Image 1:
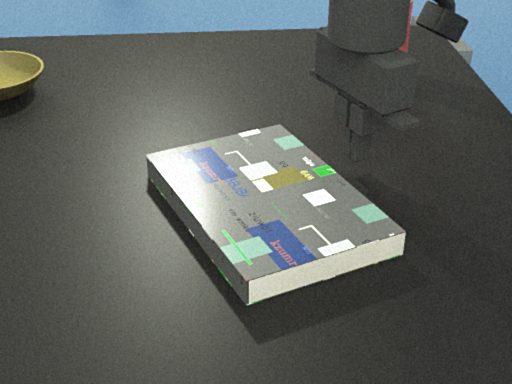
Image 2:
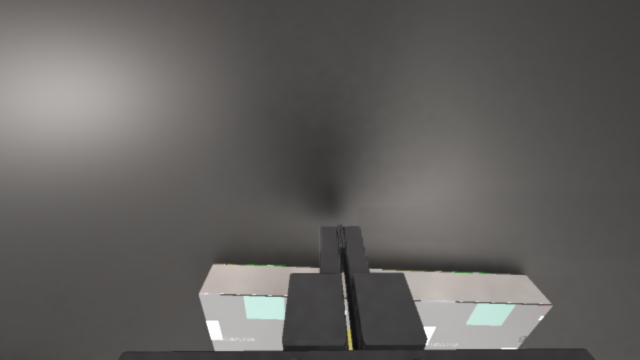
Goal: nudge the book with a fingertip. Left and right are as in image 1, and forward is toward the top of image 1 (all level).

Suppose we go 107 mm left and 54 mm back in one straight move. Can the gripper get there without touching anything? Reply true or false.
false
